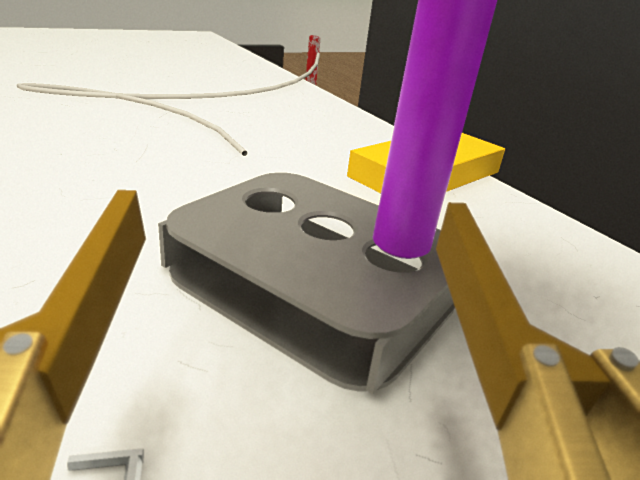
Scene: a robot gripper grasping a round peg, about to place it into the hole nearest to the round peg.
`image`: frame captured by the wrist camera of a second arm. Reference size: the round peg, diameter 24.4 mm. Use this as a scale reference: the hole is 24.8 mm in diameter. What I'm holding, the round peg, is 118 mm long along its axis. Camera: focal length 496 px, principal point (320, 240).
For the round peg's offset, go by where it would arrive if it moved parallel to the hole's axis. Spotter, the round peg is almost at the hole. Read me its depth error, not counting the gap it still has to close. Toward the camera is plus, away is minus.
+3.5 mm

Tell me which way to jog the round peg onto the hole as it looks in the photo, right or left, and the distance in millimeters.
Left, 2.0 millimeters

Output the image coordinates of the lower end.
(400, 245)

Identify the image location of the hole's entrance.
(394, 254)

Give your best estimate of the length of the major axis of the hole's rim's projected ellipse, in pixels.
58 px

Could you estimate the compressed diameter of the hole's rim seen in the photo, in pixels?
29 px

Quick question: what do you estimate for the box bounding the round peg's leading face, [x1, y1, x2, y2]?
[376, 233, 425, 258]

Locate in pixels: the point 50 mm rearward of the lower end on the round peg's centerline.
(427, 129)

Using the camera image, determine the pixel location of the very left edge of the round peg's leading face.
(376, 240)

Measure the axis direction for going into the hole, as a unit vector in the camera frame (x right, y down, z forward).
[-0.10, 0.86, 0.50]

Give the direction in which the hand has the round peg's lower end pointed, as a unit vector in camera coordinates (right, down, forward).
[-0.11, 0.86, 0.50]

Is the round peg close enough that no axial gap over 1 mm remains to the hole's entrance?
no

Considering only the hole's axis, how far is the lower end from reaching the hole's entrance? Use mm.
6.9 mm

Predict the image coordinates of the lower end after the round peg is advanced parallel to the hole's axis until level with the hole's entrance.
(397, 259)

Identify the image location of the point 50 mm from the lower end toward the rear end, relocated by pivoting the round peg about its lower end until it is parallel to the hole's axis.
(425, 129)
